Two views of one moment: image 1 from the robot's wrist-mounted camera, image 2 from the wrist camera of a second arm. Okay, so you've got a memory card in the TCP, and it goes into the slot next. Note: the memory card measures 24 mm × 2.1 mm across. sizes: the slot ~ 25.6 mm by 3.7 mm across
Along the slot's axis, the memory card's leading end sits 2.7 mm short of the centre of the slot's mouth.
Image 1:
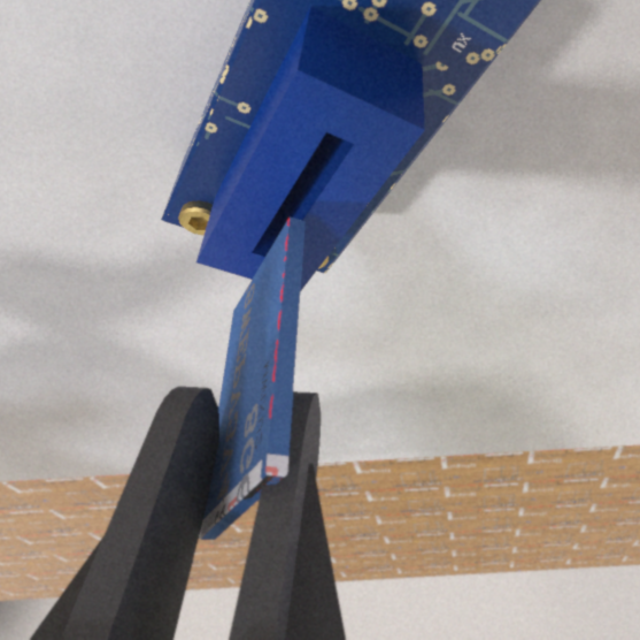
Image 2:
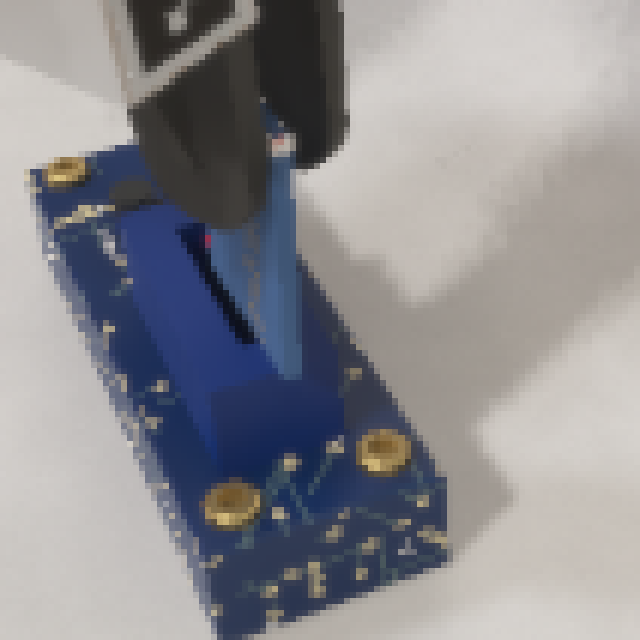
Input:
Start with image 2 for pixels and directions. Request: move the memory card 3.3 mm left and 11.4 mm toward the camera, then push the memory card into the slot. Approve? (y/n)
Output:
No. That move goes the wrong way. Swing the memory card's rear end 3° left, pivoting on its leading end. Shift the memory card 3.3 mm left and 11.4 mm away from the camera. Then slide it straight in.
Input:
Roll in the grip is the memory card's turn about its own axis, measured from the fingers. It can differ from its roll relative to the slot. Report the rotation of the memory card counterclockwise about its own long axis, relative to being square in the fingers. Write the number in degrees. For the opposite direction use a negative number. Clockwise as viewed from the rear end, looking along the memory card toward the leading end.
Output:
-26
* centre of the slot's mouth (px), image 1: (298, 203)
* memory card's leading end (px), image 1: (266, 268)
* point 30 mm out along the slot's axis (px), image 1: (262, 423)
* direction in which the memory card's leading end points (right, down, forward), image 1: [-0.09, -0.76, 0.64]
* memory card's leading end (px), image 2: (254, 318)
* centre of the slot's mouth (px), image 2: (220, 280)
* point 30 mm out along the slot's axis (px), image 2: (188, 71)
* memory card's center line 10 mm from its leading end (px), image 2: (250, 250)
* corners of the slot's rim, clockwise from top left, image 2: (175, 229), (202, 221), (270, 337), (241, 346)
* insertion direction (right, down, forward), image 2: [0.03, 0.76, 0.65]
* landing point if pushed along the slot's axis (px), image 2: (256, 335)
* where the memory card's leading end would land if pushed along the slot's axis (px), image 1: (269, 254)
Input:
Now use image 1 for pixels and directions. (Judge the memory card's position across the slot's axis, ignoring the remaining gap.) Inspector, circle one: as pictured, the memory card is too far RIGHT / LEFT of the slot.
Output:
Left
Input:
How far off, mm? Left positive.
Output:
2.6 mm
